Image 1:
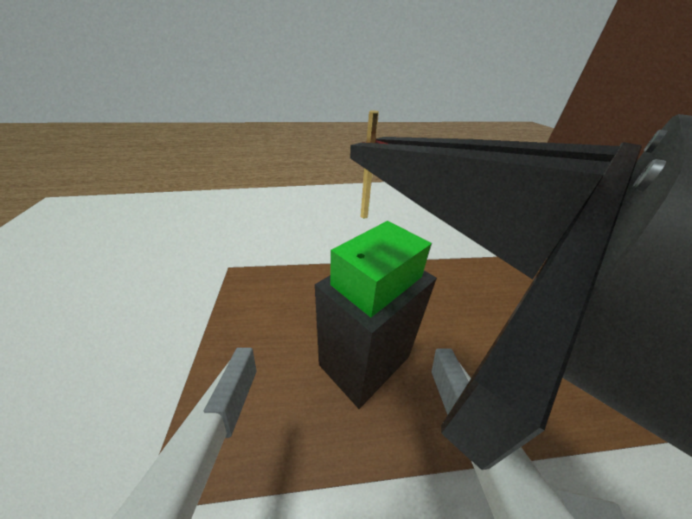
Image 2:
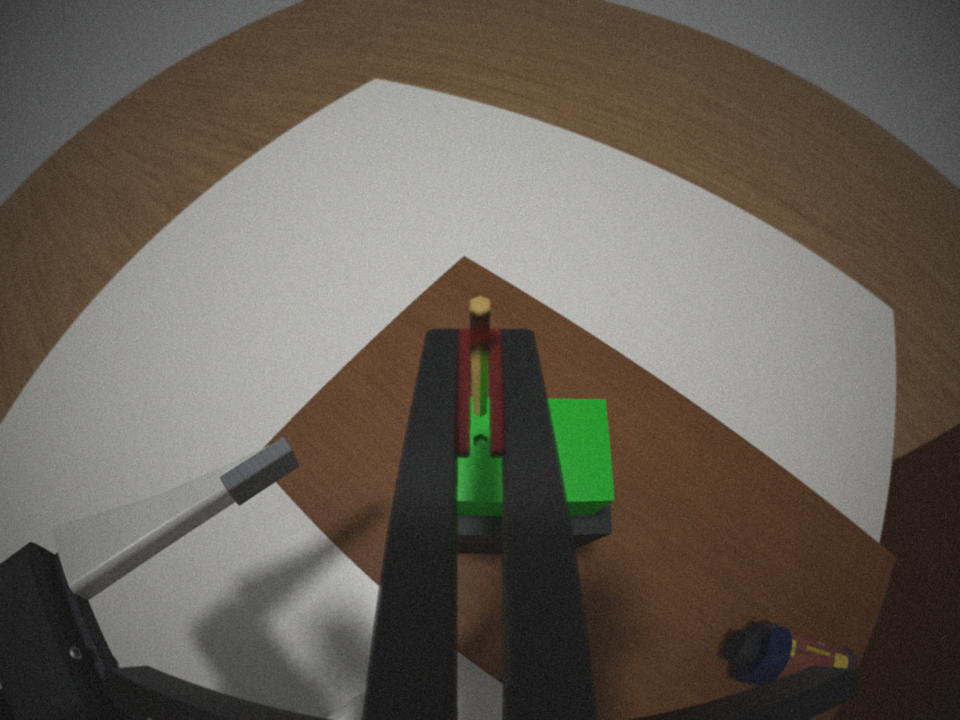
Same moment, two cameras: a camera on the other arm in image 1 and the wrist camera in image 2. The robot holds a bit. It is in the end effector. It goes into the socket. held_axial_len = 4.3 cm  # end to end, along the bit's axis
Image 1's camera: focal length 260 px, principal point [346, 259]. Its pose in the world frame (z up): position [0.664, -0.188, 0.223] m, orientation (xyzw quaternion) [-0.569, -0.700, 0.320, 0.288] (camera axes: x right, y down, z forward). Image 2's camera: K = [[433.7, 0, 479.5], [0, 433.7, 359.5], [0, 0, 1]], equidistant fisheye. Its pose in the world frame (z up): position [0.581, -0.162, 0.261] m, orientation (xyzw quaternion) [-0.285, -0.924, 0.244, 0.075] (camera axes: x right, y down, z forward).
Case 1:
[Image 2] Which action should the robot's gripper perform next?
It's lined up and straight, so slide it straight in.
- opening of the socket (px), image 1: [360, 256]
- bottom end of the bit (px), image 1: [364, 217]
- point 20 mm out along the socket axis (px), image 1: [363, 222]
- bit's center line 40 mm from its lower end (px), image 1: [373, 121]
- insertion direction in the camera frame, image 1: [-0.04, 0.78, 0.63]
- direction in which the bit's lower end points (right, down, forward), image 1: [-0.04, 0.78, 0.63]
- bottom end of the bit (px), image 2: [479, 410]
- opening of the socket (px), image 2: [480, 440]
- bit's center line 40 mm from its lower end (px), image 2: [479, 316]
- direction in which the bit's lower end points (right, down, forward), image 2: [0.00, 0.49, 0.87]
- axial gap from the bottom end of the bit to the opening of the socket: 23.1 mm
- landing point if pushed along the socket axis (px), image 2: [479, 440]
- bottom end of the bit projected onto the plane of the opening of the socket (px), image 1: [360, 256]

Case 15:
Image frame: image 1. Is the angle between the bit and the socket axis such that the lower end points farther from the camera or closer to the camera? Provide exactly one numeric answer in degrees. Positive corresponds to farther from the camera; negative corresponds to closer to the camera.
0
